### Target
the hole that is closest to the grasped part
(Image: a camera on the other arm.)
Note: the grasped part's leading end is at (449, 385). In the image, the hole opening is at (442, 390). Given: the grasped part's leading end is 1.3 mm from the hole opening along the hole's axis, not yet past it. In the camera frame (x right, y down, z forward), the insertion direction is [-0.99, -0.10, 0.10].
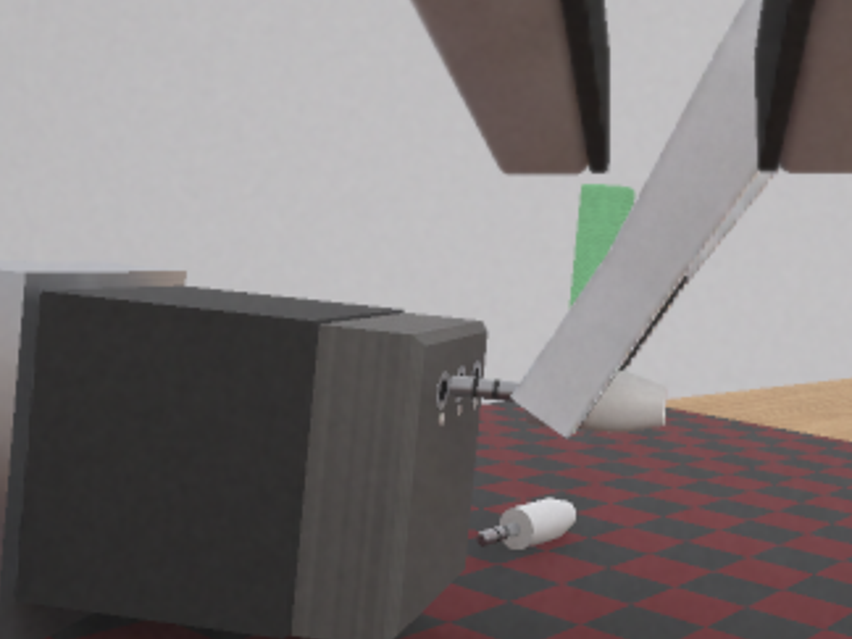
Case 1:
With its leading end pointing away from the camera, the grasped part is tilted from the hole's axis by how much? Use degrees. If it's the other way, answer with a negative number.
-2
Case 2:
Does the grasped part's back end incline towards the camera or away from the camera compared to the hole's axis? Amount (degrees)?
Away, 2 degrees
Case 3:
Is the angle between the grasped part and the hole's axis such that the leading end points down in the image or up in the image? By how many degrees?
Down, 1 degree
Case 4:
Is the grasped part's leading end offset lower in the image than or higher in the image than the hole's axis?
Higher
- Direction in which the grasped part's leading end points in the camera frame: [-0.99, -0.09, 0.06]
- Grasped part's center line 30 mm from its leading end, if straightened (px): (625, 405)
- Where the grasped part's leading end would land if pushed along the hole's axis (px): (442, 384)
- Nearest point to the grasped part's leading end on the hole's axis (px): (450, 391)
